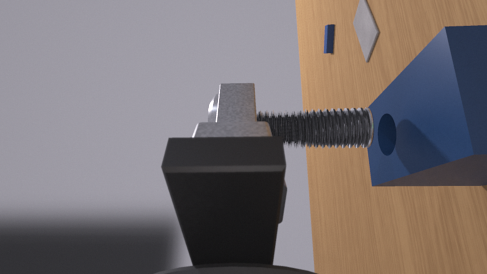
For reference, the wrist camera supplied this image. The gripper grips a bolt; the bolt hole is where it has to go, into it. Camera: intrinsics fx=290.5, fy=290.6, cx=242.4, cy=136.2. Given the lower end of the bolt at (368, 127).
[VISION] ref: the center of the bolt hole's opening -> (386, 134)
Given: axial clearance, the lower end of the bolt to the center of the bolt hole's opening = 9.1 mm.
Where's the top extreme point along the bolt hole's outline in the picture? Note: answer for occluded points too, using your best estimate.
(386, 113)
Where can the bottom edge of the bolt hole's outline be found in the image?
(386, 155)
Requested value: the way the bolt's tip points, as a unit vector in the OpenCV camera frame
[0.99, -0.02, -0.14]
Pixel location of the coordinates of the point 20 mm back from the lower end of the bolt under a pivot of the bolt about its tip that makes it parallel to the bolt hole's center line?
(315, 128)
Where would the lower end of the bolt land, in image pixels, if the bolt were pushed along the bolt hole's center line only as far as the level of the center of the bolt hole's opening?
(392, 127)
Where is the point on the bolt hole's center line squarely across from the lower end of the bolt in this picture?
(363, 134)
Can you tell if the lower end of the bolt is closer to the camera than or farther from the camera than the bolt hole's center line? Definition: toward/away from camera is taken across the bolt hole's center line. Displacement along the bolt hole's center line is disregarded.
closer
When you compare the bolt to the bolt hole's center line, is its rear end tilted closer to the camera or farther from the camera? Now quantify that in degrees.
4.9° farther
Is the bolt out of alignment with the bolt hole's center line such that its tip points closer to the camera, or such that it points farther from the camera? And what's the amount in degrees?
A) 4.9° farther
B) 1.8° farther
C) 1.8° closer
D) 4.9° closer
D
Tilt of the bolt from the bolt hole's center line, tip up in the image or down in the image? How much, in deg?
0.2° up
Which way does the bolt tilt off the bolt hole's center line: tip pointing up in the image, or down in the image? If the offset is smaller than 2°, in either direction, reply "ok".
ok
